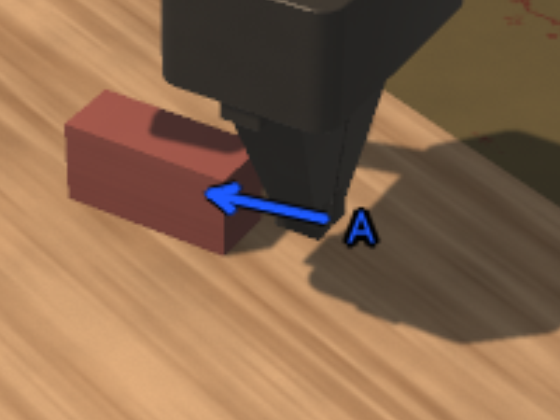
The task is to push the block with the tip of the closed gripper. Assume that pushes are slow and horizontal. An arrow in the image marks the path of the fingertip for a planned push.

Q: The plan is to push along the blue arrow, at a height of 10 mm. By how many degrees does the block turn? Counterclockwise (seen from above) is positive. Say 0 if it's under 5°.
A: 0
